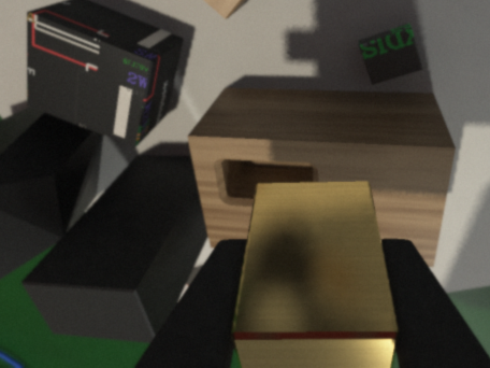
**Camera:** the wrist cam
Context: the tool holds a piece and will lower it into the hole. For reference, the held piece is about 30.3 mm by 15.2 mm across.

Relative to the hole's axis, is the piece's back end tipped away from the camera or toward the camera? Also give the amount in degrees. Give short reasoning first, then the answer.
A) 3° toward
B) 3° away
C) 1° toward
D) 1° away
Leading end at [313, 200]
30 mm back along its center line: [314, 307]
If it were straight, that would be at [297, 298]
The difference has a component of 5.2 px away from the camera
At about 3.09 px/mm, that's 5.2 / 3.09 = 1.7 mm
Its back end leans asin(1.7 / 30) = 3° that way, so its leading end points toward the camera
Answer: B
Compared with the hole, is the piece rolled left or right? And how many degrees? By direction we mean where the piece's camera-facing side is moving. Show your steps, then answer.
Across its leading end, its midline runs from [261, 201] to [365, 199]
Matched to the hole, that would run from [261, 201] to [365, 199]
So it's rolled about 0°
Answer: 0°
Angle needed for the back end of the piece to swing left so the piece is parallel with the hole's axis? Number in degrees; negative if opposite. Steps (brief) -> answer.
Leading end at [313, 200]
30 mm back along its center line: [314, 307]
If it were straight, that would be at [297, 298]
The difference has a component of 19.6 px right
At about 4.84 px/mm, that's 19.6 / 4.84 = 4.0 mm
Its back end leans asin(4.0 / 30) = 8° that way, so its leading end points left
Answer: 8
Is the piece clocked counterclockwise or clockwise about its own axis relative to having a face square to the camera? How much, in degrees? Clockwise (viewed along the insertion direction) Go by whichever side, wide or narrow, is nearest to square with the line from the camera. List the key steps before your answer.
Across its leading end, its midline runs from [261, 201] to [365, 199]
Square to the camera, that would run from [261, 200] to [365, 200]
So it's rolled about 1° counterclockwise
Answer: Counterclockwise, 1°
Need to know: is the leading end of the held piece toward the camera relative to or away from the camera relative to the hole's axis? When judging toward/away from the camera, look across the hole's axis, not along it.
Toward
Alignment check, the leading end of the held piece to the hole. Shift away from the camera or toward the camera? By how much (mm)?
Away, 17.5 mm
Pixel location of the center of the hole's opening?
[266, 184]
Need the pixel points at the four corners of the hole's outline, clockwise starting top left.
[218, 162], [312, 167], [313, 206], [225, 200]
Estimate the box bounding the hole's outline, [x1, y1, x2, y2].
[218, 162, 313, 206]
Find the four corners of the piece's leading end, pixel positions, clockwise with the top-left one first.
[259, 183], [366, 181], [364, 216], [264, 217]
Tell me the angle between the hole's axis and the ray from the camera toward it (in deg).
41°
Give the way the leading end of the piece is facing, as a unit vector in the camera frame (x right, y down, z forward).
[0.02, -0.54, 0.84]
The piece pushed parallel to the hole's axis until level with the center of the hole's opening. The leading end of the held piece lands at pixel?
[320, 156]
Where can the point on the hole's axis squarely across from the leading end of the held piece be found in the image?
[251, 230]
